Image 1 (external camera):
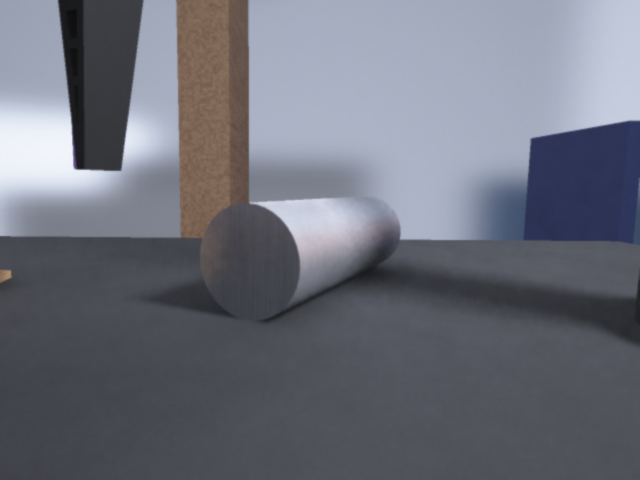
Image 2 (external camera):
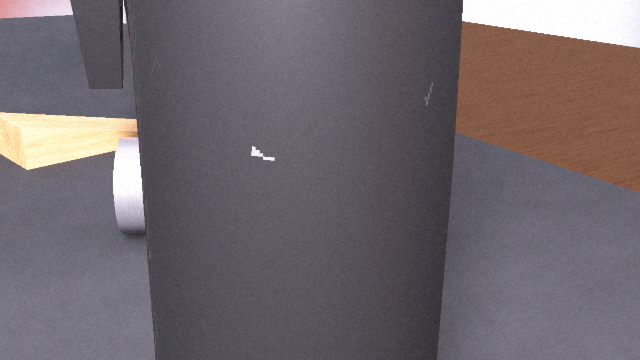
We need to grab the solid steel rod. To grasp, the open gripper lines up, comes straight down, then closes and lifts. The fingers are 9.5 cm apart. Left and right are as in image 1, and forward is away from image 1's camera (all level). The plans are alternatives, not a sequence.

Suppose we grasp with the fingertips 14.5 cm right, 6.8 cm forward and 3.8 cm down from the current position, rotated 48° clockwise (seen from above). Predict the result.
It slips out as the fingers close.

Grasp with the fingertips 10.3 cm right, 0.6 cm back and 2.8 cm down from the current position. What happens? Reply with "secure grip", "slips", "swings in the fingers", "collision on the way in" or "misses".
swings in the fingers

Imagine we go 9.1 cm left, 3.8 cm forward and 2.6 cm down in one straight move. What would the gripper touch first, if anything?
Nothing

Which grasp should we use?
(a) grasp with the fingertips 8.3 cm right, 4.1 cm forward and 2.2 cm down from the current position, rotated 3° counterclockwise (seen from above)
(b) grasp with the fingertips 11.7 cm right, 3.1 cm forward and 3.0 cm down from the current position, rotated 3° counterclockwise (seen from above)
(b)

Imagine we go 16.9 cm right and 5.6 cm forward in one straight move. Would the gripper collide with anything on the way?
No.
